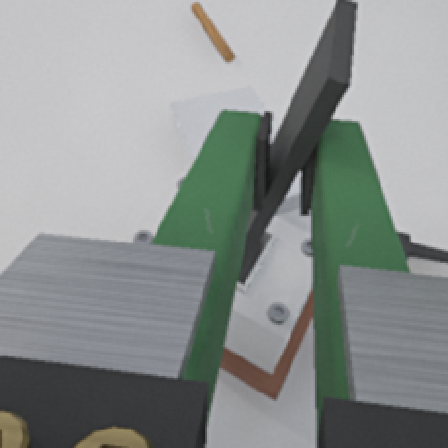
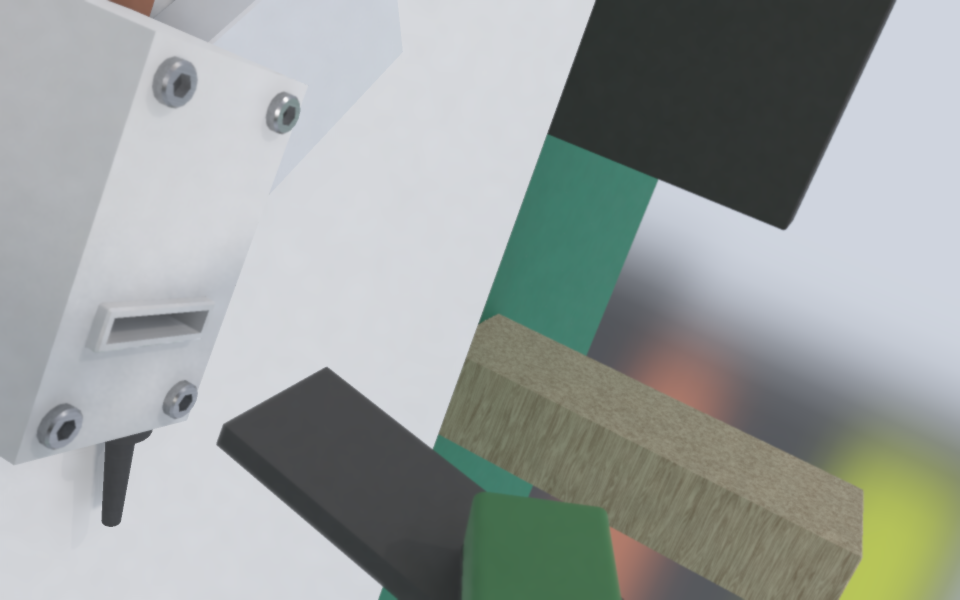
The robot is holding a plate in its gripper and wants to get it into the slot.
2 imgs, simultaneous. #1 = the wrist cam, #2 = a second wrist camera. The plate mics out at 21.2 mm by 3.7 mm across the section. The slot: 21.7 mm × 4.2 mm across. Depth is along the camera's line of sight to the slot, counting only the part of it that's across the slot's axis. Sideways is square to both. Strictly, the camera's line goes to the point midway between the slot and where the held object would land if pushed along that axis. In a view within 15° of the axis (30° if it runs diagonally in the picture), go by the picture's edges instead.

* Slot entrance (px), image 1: [253, 256]
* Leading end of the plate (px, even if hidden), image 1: [244, 232]
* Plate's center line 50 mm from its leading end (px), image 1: [295, 132]
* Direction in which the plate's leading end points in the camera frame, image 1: [-0.23, 0.59, 0.77]
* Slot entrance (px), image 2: [161, 326]
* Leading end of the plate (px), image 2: [274, 402]
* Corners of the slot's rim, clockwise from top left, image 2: [114, 317], [209, 310], [201, 333], [105, 344]
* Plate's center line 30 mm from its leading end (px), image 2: [443, 539]
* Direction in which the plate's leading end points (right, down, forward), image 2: [-0.79, -0.56, 0.26]
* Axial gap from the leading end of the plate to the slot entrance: 26 mm
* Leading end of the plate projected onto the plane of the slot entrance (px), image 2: [130, 321]
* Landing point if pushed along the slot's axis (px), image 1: [239, 272]

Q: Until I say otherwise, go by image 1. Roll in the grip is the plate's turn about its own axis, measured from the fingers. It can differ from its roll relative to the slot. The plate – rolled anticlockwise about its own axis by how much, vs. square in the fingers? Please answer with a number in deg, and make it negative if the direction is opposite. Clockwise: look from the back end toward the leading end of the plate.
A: -4

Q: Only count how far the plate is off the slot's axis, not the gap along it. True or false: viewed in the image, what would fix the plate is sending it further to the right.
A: True

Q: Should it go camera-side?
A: No.

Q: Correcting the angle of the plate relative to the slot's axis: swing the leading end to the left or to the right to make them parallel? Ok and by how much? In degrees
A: Right, 9 degrees

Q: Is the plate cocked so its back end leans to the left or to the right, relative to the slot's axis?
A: Right

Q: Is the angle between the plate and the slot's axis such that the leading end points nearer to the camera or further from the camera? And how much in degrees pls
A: Further, 4 degrees

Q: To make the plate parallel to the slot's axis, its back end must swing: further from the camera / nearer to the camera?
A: Further

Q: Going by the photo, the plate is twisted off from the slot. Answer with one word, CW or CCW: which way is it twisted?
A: CCW

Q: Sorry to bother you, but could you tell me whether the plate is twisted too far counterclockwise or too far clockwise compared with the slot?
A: Counterclockwise

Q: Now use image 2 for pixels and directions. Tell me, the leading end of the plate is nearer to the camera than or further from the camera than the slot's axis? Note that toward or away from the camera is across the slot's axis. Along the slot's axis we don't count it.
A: Nearer
